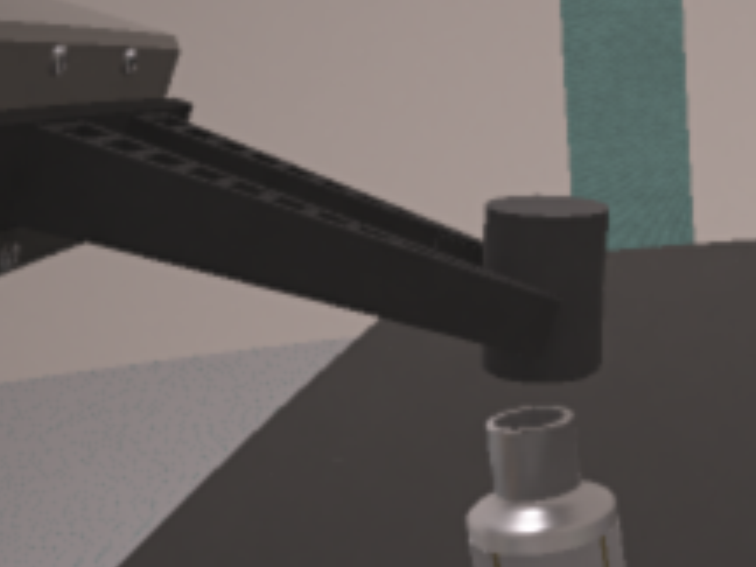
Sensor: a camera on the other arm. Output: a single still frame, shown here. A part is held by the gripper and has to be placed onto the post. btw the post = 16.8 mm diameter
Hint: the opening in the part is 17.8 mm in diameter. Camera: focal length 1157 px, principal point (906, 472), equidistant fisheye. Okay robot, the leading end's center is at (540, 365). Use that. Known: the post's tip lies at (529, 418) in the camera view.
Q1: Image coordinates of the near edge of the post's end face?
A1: (530, 430)
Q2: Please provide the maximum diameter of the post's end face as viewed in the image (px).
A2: 88 px
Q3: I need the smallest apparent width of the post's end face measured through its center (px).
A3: 24 px
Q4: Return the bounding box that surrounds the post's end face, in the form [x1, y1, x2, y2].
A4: [485, 405, 573, 432]
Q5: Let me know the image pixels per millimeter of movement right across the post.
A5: 5.3
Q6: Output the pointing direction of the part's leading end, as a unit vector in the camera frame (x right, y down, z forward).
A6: [-0.12, 0.92, 0.36]
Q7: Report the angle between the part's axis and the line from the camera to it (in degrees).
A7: 72.7°
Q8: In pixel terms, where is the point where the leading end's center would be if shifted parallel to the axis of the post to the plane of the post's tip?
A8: (547, 418)
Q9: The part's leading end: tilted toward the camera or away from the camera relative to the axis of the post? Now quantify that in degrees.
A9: away, 4.6°
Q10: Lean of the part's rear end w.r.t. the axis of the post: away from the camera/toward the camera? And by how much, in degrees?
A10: toward, 4.6°
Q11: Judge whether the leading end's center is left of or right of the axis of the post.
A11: right
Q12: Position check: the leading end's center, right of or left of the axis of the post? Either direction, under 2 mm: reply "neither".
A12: right
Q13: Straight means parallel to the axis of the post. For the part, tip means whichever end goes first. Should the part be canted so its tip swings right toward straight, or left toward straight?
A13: Right
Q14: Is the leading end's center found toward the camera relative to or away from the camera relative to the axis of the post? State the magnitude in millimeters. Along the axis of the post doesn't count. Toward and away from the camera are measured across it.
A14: Hard to tell from this view: probably between 6.0 mm toward and 4.0 mm away. I'd look again from closer, or from another side.
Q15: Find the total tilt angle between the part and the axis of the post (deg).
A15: 8.6°
